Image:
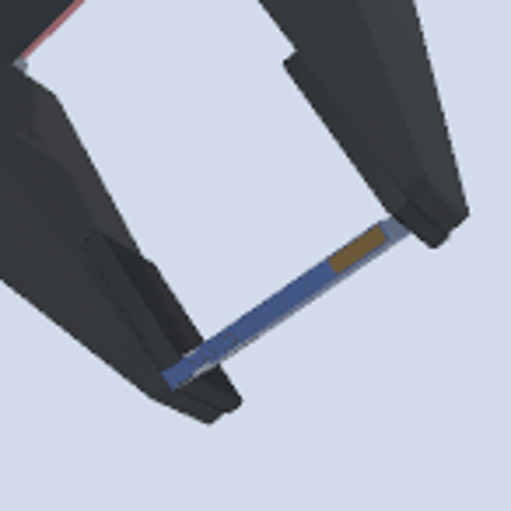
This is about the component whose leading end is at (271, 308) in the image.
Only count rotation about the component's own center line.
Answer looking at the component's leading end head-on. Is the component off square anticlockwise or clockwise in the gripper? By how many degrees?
Clockwise, 5°
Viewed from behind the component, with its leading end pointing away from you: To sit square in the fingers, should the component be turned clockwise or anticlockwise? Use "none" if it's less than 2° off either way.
Clockwise
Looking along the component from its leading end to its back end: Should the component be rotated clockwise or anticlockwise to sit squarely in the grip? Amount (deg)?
Anticlockwise, 5°
